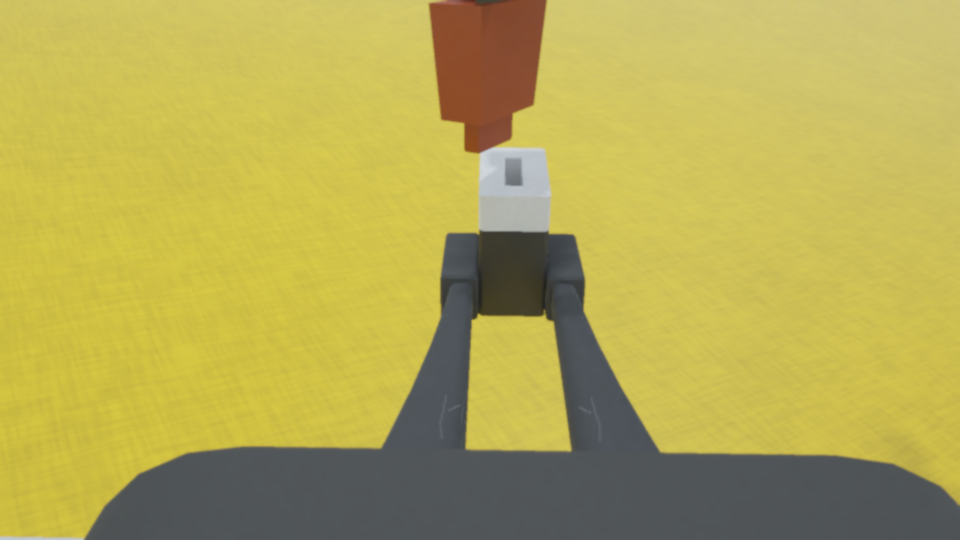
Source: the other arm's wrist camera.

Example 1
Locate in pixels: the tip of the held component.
[488, 145]
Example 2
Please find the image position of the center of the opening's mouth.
[513, 170]
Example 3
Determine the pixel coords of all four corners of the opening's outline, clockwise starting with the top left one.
[504, 157], [521, 157], [523, 185], [505, 185]
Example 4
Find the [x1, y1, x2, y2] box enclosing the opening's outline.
[504, 157, 523, 185]
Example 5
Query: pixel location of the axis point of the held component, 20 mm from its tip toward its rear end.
[490, 20]
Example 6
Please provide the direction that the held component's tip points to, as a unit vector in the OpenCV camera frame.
[-0.01, 0.92, 0.38]
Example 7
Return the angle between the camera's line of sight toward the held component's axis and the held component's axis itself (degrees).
75.7°
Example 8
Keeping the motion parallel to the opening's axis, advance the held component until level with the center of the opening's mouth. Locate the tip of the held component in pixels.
[488, 186]
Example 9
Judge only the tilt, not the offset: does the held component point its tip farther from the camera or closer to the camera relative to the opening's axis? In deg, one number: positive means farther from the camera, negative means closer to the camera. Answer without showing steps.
-7.7
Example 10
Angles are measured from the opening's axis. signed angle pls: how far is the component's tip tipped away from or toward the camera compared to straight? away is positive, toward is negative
-7.7°
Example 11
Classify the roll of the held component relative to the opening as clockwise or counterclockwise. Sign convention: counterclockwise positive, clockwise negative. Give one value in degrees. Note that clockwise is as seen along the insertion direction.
-28.7
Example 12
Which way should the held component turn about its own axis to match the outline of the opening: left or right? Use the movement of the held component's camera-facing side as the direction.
Right
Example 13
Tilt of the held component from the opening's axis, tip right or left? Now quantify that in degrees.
Left, 0.1°
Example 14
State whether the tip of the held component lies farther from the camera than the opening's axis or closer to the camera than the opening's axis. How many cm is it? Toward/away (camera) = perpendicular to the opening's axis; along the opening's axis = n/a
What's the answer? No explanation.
Closer, 0.69 cm
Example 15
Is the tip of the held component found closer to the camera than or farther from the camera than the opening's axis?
Closer
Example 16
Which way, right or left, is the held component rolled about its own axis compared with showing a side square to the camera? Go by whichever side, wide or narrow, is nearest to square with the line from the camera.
Left
